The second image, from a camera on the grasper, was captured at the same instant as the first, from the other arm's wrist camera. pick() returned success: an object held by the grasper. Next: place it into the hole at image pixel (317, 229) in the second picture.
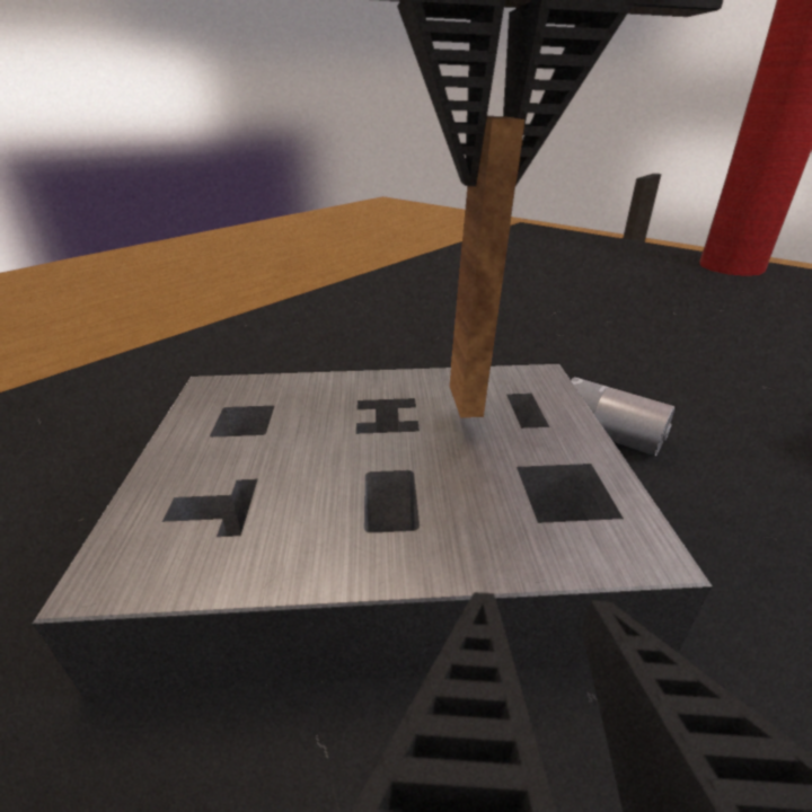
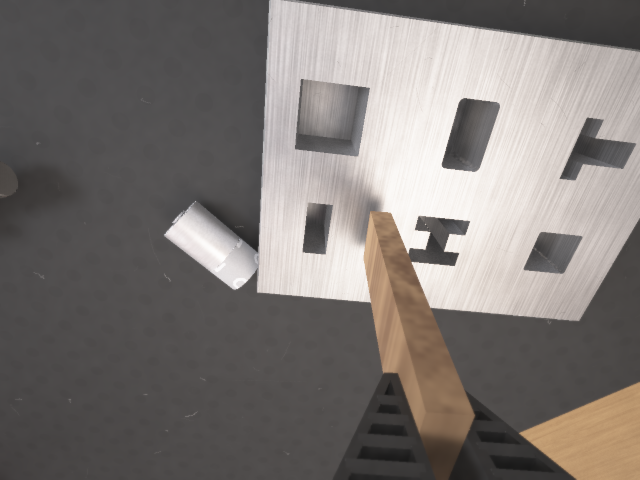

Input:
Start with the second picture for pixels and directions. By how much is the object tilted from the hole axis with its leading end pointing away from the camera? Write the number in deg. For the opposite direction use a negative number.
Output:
1
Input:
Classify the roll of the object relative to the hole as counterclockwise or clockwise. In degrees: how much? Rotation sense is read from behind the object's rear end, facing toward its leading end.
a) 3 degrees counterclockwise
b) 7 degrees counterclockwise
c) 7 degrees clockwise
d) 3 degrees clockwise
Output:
a
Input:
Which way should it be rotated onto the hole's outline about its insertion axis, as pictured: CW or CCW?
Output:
CW
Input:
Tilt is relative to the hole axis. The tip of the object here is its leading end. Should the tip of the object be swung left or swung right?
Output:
It should be swung left.
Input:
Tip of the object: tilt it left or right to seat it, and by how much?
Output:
Left by 2°
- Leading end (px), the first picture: [465, 400]
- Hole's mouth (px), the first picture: [526, 409]
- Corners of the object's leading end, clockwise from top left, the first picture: [449, 386], [470, 385], [483, 417], [460, 417]
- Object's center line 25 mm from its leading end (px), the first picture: [471, 346]
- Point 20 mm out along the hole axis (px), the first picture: [532, 369]
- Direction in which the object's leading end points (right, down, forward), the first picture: [-0.03, 0.84, 0.54]
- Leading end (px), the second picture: [376, 236]
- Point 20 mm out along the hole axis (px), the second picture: [317, 249]
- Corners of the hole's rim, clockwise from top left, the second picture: [307, 202], [332, 205], [325, 254], [302, 252]
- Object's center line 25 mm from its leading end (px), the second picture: [384, 263]
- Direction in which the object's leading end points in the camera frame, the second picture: [0.03, -0.45, 0.89]
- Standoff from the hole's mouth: 7.9 mm
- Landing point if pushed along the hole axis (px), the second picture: [374, 228]
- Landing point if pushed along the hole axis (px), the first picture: [464, 416]
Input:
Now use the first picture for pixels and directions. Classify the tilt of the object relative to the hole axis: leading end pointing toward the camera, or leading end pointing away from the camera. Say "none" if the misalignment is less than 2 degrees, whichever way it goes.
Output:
none
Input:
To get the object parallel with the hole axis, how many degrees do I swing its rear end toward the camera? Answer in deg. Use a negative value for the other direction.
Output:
0
